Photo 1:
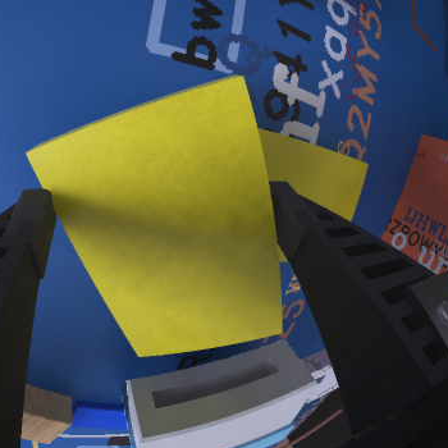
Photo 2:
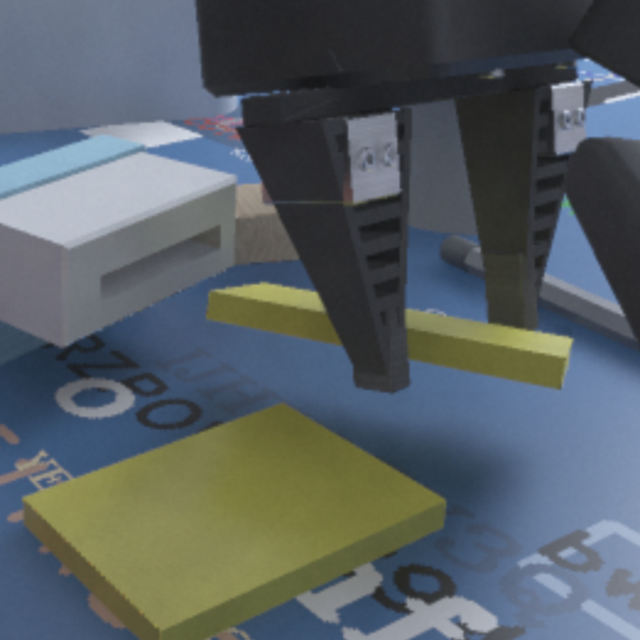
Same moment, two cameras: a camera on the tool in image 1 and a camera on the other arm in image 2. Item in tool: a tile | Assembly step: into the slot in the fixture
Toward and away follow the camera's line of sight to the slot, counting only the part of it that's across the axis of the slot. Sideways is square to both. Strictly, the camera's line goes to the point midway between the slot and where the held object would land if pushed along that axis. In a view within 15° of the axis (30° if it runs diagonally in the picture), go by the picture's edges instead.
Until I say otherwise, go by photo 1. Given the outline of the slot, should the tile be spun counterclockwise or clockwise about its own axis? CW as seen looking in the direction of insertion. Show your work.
Across its tip, its midline runs from [140, 349] to [280, 325]
Matched to the slot, that would run from [140, 368] to [271, 308]
So it's rolled about 20° clockwise
So: Counterclockwise
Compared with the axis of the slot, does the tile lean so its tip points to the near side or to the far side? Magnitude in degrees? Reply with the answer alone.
Far side, 9 degrees
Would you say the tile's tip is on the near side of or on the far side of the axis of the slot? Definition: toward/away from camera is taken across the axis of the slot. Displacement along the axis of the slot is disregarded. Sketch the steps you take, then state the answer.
Photo 1: tip at [208, 340], slot at [218, 384]
Photo 2: tip at [236, 299], slot at [163, 261]
Let g be the gap along the axis, d the offset away from photo 1's camera, and s the offset to the right in photo 1
s ≈ -6.9 mm
In photo 1 it looks 13.6 mm out along the axis: 0.57 g + 0.82 d + 0.04 s = 13.6
In photo 2 it looks 20.6 mm out along the axis: 0.81 g - 0.03 d - 0.58 s = 20.6
Solving: g = 20.6 mm, d = 2.6 mm
So: Far side
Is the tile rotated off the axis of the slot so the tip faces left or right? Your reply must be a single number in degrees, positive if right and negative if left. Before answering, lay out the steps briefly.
Tip at [208, 340]
50 mm back along its center line: [166, 214]
If it were straight, that would be at [224, 198]
The difference has a component of 53.6 px left
At about 4.11 px/mm, that's 53.6 / 4.11 = 13.0 mm
Its back end leans asin(13.0 / 50) = 15° that way, so its tip points right
So: +15
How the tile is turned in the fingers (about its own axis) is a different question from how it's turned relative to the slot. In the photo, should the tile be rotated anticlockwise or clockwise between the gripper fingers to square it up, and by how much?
It should be rotated 13° anticlockwise between the fingers.
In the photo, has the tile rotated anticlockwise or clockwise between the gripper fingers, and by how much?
It has rotated 13° clockwise between the fingers.
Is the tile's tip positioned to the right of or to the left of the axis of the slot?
Left
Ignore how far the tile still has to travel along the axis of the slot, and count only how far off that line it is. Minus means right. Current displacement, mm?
6.9 mm
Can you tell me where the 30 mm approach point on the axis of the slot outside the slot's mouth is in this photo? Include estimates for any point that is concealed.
[232, 329]
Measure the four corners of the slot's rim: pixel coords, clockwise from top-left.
[151, 391], [270, 358], [279, 371], [155, 408]
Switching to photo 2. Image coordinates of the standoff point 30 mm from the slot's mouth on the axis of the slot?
[259, 293]
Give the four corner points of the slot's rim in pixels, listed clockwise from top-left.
[100, 276], [220, 224], [220, 249], [100, 303]
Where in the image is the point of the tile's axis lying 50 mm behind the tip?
[444, 339]
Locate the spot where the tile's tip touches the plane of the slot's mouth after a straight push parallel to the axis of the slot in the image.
[173, 277]
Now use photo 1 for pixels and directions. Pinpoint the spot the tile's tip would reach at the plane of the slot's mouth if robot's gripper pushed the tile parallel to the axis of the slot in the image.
[202, 375]
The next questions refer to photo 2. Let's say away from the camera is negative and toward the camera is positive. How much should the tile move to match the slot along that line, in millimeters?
+6.8 mm
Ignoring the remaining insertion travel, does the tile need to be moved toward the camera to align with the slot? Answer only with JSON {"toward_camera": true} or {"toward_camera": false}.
{"toward_camera": true}
